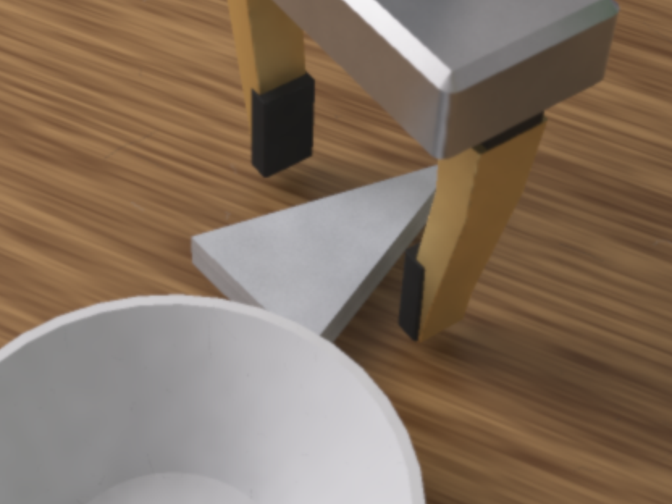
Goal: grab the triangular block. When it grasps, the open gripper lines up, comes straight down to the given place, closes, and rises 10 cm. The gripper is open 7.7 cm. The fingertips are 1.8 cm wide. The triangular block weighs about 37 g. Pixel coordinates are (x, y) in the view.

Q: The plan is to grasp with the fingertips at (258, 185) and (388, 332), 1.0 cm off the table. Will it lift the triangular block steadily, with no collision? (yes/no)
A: yes
